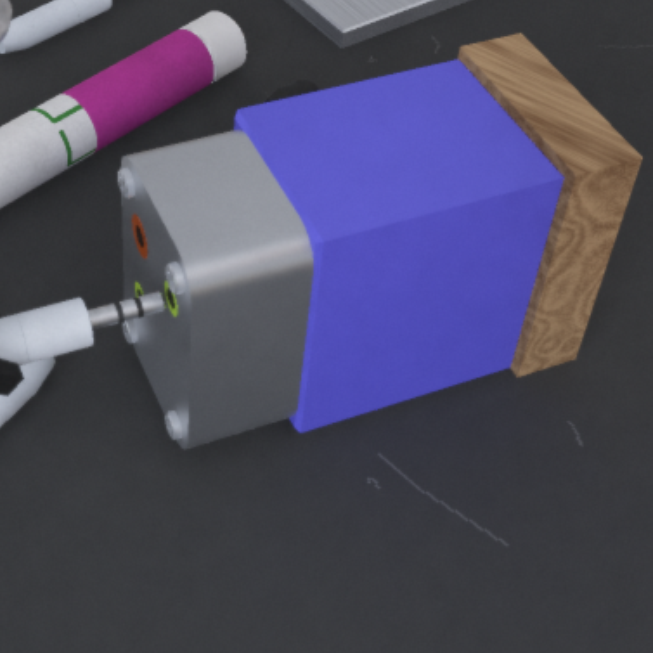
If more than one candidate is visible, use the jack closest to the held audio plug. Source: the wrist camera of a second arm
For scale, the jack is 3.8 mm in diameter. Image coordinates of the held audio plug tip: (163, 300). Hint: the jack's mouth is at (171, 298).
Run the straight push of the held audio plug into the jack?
Yes. It's lined up and straight, so slide it straight in.
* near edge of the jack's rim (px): (173, 297)
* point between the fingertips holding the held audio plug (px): (6, 354)
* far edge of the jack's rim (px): (168, 299)
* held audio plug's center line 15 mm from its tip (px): (79, 323)
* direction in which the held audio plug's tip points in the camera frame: [0.93, -0.23, 0.30]
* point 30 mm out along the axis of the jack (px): (1, 344)
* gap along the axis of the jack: 1.4 mm
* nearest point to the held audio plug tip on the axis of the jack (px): (163, 300)
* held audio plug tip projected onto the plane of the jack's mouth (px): (171, 298)
